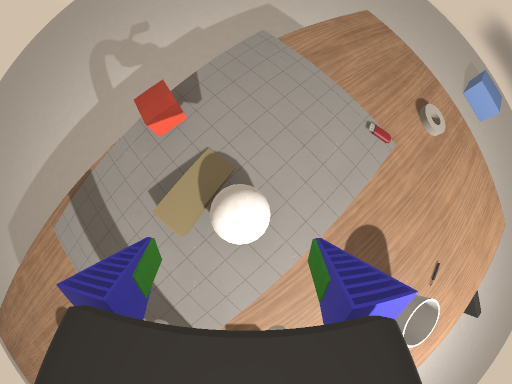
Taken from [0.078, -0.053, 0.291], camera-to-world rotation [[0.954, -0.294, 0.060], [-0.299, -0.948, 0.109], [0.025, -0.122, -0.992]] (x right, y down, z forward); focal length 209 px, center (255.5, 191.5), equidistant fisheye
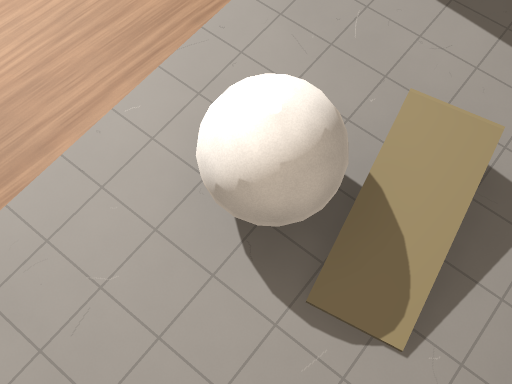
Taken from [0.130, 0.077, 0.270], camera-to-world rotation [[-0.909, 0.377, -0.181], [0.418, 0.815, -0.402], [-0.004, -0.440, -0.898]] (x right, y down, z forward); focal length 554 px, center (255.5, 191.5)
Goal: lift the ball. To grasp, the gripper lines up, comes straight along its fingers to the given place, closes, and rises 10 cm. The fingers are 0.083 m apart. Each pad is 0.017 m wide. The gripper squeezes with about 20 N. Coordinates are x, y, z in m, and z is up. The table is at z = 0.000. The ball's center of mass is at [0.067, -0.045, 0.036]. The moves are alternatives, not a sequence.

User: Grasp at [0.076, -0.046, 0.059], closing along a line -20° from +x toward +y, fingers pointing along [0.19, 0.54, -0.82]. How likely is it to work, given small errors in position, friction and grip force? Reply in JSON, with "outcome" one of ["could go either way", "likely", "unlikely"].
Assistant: {"outcome": "could go either way"}

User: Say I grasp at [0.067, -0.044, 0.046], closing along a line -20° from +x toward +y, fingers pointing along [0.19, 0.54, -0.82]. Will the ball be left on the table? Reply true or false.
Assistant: false
